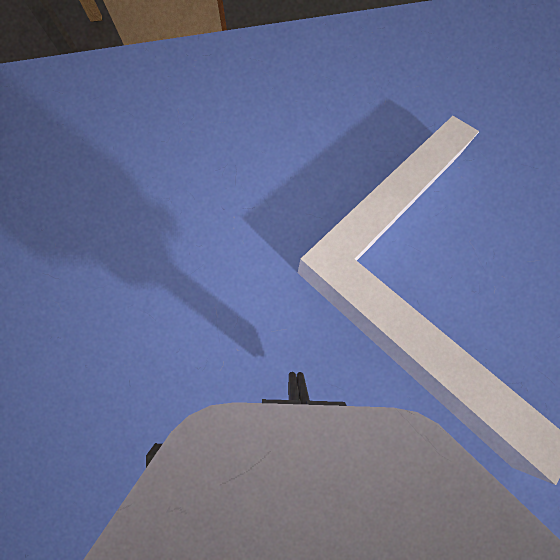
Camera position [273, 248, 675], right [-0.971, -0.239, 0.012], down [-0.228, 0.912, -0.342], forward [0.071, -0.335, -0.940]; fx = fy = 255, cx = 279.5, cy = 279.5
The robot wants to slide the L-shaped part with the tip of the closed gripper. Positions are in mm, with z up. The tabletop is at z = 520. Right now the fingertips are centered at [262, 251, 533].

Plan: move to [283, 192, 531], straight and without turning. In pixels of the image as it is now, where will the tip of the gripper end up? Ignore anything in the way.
[283, 273]

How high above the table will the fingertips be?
11 mm

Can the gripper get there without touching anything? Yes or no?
Yes

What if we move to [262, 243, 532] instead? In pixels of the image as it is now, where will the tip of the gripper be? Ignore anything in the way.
[298, 367]

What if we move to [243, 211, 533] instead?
[345, 317]
